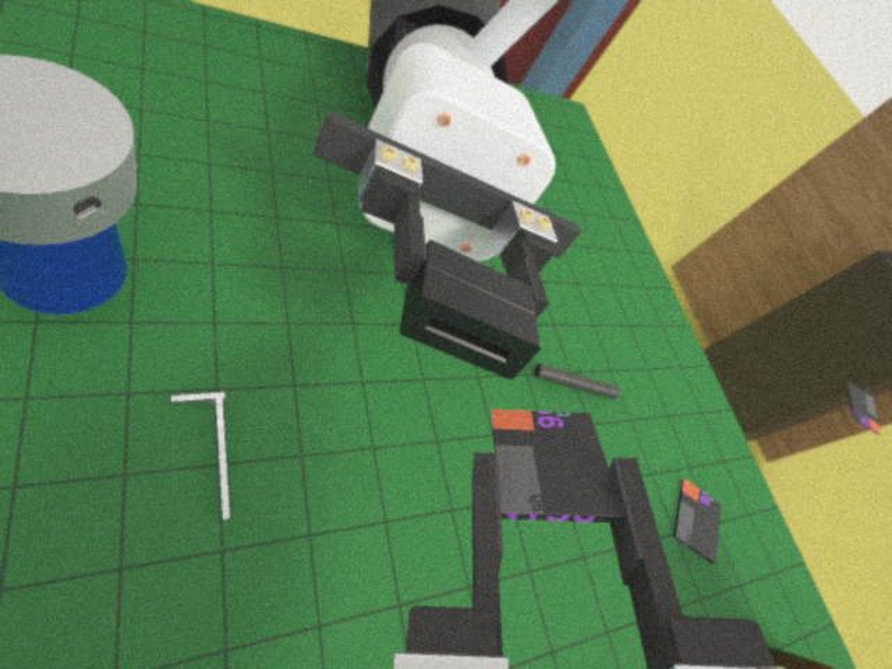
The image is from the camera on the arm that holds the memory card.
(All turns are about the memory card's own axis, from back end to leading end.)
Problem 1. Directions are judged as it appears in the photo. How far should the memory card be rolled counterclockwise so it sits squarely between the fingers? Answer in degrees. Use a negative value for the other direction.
0

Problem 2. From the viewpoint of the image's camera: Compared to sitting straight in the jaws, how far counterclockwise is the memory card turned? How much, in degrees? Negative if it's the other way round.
0
